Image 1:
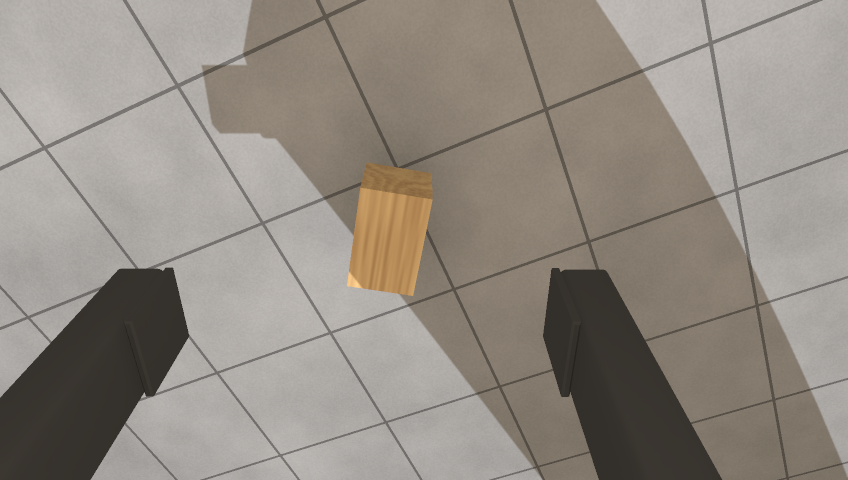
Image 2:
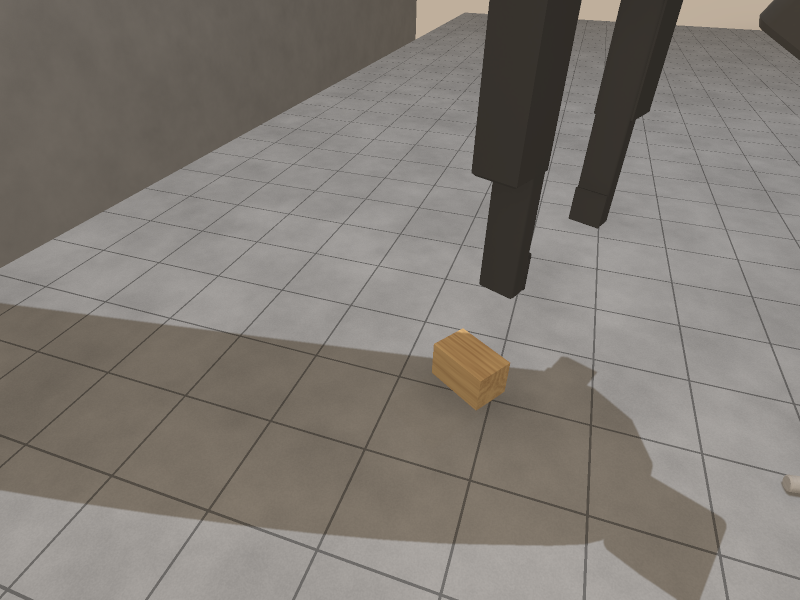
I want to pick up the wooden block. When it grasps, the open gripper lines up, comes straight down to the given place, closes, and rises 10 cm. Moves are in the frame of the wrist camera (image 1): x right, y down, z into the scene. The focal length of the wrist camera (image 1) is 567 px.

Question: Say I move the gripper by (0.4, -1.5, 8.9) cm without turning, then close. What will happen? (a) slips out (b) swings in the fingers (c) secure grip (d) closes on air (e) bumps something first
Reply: c

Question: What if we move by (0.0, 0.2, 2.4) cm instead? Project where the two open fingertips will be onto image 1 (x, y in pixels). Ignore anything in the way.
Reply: (232, 299) and (524, 300)

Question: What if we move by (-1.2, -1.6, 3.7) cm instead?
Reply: (198, 218) and (462, 218)

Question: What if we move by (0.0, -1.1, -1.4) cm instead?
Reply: (141, 237) and (567, 238)
